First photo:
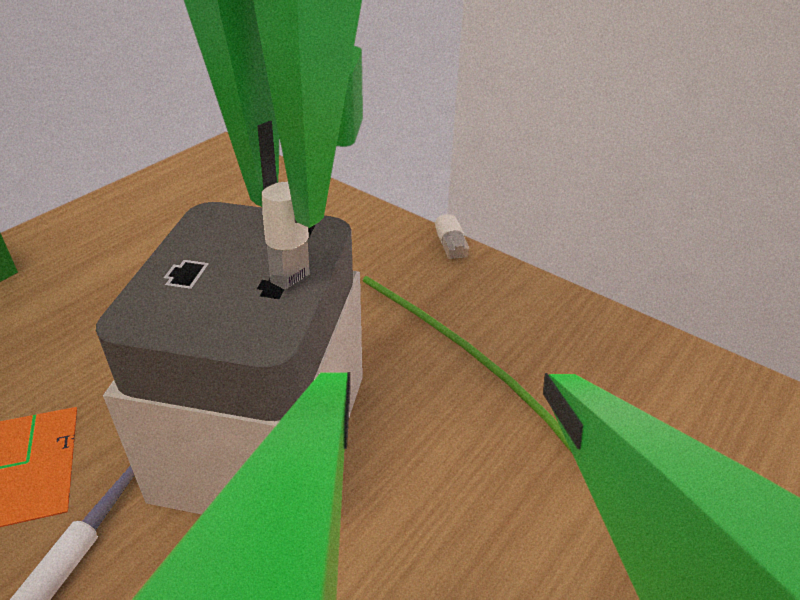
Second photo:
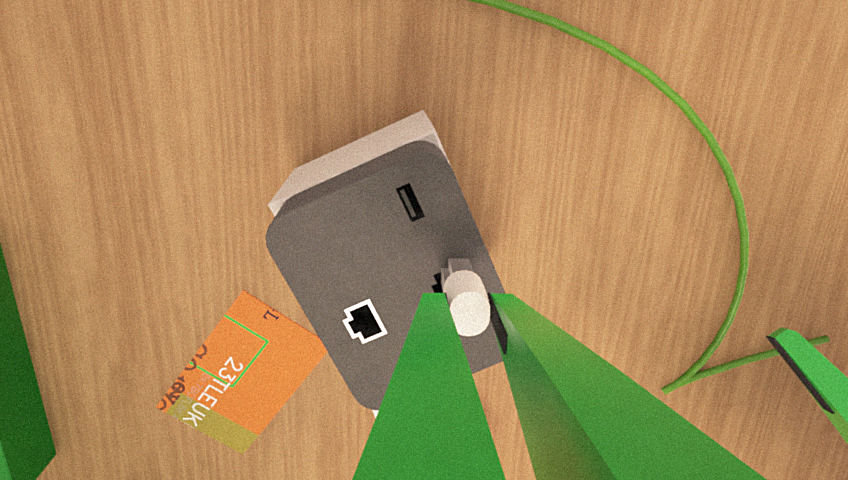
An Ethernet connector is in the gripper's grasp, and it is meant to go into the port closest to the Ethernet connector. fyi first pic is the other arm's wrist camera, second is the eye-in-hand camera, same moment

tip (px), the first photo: (290, 278)
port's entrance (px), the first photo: (275, 286)
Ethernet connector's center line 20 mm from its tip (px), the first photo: (286, 226)
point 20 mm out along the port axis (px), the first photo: (268, 236)
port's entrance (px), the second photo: (449, 285)
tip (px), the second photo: (457, 274)
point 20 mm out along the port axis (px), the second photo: (456, 313)
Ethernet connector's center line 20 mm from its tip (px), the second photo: (464, 297)
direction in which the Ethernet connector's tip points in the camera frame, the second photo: [-0.04, -0.28, 0.96]
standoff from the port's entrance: 0.002 m
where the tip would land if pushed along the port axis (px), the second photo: (457, 272)
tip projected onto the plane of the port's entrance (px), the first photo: (290, 282)
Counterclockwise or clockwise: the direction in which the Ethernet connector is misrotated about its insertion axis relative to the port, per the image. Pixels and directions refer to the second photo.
clockwise
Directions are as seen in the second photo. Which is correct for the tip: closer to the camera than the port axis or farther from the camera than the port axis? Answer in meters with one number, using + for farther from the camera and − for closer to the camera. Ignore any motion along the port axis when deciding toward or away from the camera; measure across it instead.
-0.004
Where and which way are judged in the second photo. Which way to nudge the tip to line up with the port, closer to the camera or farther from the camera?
farther
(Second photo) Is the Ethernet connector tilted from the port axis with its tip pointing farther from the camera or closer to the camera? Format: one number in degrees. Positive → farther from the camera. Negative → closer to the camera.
4
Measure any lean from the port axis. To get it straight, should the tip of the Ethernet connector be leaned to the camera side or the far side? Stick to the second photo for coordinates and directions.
Lean it 4° to the camera side.
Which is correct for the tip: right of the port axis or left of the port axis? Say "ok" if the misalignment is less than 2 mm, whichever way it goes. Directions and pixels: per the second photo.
right
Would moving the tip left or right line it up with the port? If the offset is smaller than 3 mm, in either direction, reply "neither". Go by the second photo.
left
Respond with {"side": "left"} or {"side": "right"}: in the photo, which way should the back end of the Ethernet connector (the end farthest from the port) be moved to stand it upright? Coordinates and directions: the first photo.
{"side": "left"}
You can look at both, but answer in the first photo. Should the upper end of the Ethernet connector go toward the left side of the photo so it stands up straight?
Yes
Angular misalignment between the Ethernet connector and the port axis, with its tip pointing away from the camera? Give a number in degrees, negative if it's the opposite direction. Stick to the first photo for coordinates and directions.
-4
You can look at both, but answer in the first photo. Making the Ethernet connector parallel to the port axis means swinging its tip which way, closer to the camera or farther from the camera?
farther
